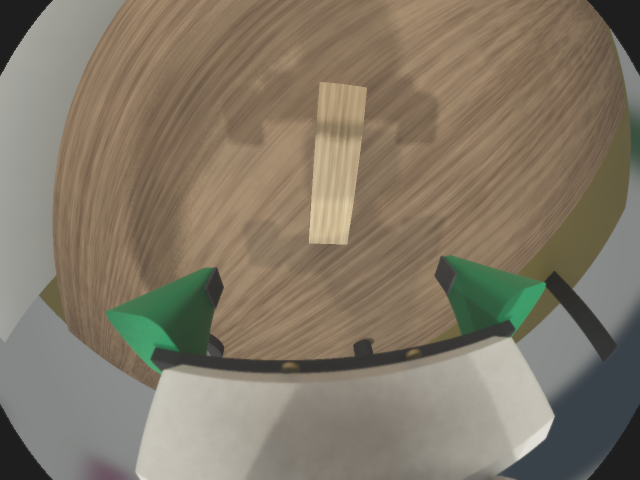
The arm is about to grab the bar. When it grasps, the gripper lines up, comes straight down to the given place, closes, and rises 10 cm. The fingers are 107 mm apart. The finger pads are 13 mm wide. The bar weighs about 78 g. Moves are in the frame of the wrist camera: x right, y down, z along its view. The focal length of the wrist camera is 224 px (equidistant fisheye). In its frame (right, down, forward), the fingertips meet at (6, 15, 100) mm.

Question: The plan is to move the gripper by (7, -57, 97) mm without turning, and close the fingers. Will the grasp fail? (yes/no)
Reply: no

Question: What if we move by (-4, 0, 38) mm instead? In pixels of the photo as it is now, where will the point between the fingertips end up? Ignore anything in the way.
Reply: (323, 264)

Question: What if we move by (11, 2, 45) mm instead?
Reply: (346, 265)

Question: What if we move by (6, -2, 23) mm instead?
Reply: (342, 264)

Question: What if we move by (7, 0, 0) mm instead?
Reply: (348, 273)
